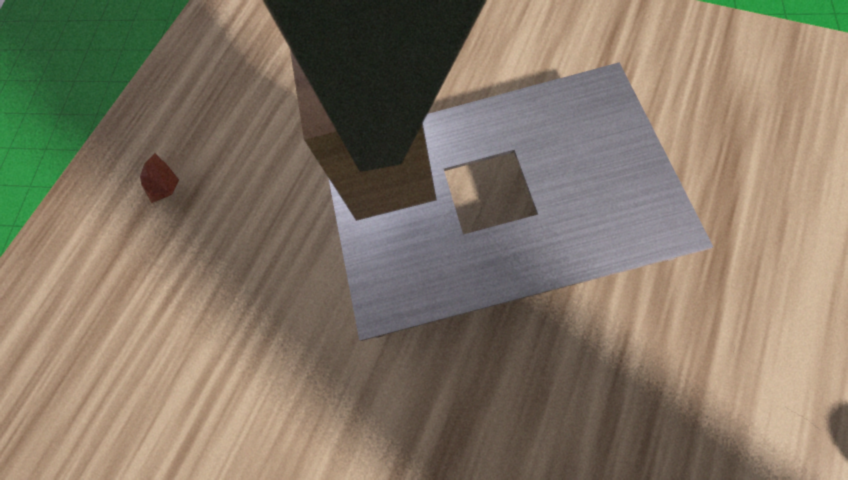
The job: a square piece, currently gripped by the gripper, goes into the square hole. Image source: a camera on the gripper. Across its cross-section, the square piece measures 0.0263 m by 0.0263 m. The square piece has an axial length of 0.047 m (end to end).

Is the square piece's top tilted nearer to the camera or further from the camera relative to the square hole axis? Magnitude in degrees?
0 degrees

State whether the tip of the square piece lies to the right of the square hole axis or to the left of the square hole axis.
Left

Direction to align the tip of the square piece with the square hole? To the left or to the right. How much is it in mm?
33.4 mm right

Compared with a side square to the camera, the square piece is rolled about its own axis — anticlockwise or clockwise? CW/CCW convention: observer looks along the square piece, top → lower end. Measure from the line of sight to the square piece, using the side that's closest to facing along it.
Clockwise
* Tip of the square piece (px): (388, 174)
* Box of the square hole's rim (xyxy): [443, 149, 538, 234]
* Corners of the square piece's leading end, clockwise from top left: (342, 151), (418, 131), (436, 200), (356, 220)
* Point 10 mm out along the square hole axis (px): (490, 177)
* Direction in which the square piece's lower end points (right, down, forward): [0.10, 0.34, 0.94]
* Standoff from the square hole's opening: 19.2 mm
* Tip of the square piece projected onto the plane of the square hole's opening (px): (397, 199)
